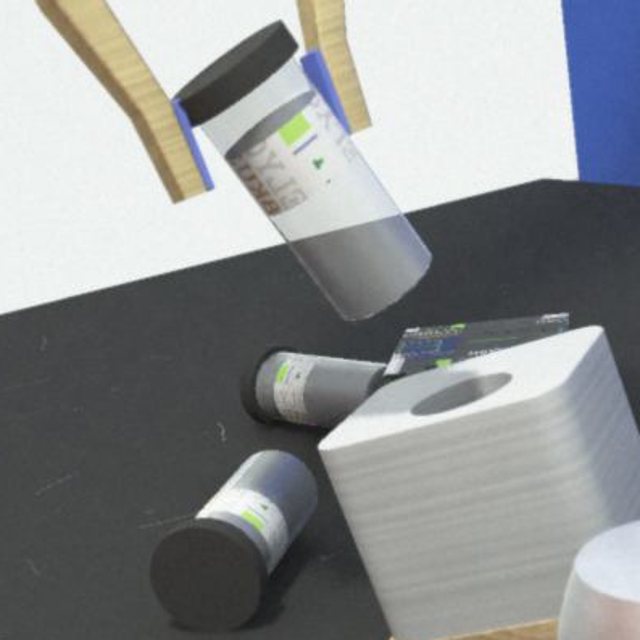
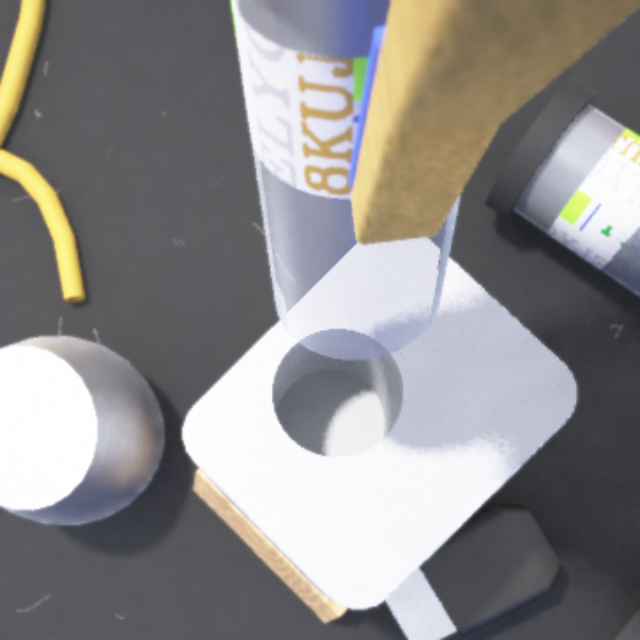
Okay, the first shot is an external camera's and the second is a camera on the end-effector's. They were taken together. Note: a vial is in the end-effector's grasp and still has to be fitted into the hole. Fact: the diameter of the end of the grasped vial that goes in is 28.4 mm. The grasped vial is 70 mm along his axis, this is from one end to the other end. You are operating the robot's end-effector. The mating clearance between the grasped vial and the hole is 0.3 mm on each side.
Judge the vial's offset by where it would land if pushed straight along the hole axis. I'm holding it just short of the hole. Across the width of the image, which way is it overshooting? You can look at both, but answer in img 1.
To the left.
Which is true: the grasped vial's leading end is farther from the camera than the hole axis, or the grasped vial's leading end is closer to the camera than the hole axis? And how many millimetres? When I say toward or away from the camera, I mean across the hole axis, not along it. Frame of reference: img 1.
2 mm closer
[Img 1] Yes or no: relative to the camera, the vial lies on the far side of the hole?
No
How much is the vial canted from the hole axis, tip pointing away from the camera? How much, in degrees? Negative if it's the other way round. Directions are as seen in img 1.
+11
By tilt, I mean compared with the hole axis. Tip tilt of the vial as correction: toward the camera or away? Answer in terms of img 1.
As correction, the tip should be tilted 11° toward the camera.
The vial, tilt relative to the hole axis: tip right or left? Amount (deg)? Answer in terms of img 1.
14° right
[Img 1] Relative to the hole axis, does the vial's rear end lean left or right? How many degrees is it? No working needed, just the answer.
14° left
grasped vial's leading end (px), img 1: (388, 288)
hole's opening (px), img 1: (461, 394)
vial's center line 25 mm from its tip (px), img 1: (333, 212)
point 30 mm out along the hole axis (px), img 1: (422, 289)
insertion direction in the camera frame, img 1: [0.35, 0.91, 0.23]
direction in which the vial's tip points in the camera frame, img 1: [0.56, 0.74, 0.38]
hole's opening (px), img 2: (337, 392)
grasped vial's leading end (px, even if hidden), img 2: (356, 294)
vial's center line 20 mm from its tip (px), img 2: (358, 203)
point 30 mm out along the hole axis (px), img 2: (348, 349)
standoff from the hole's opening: 34 mm
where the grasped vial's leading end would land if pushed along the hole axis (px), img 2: (342, 354)
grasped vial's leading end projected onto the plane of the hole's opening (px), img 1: (432, 406)
